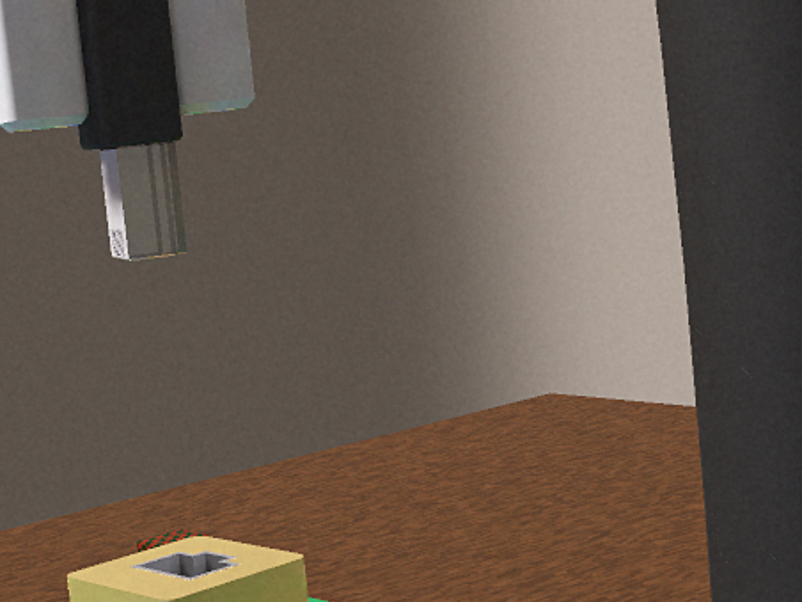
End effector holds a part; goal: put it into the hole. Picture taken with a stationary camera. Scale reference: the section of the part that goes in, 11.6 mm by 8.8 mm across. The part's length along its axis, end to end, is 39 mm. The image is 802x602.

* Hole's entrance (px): (184, 565)
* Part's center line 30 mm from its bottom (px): (118, 32)
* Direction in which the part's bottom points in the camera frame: [0.10, 0.98, 0.17]
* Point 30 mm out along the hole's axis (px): (159, 352)
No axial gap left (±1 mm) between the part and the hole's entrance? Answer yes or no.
No
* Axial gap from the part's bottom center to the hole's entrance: 42.9 mm
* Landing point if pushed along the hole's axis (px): (180, 560)
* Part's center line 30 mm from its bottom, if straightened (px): (117, 32)
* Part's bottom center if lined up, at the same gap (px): (147, 257)
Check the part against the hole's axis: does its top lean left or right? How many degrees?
0 degrees
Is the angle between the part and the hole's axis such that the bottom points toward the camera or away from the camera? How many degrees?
Toward, 1 degree
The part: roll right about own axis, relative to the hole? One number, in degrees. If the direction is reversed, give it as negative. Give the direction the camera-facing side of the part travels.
-24
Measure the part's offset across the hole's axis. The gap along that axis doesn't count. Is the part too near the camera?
No
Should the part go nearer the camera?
Yes
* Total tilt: 1 degree
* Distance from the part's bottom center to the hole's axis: 3.3 mm
